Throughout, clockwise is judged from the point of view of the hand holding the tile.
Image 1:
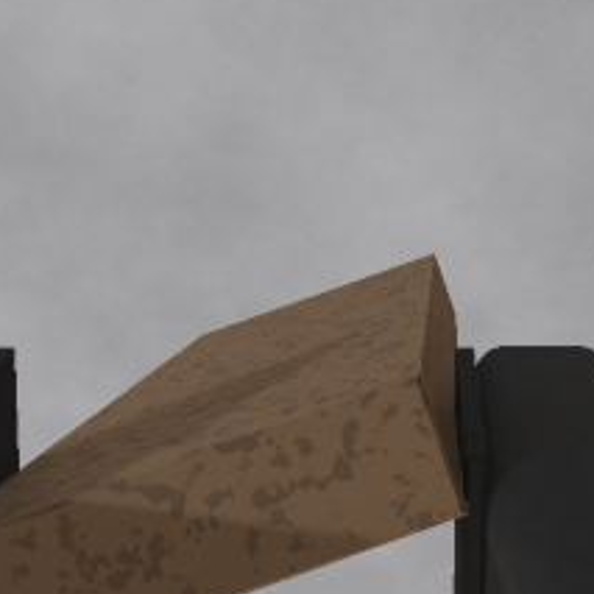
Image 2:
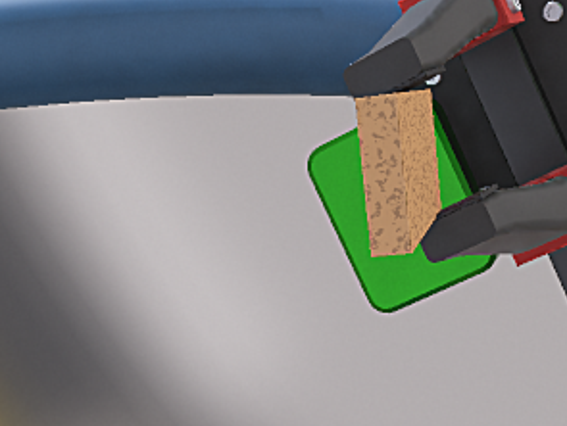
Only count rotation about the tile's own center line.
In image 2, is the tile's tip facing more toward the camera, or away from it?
Toward
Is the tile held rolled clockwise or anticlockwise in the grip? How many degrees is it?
Anticlockwise, 19°
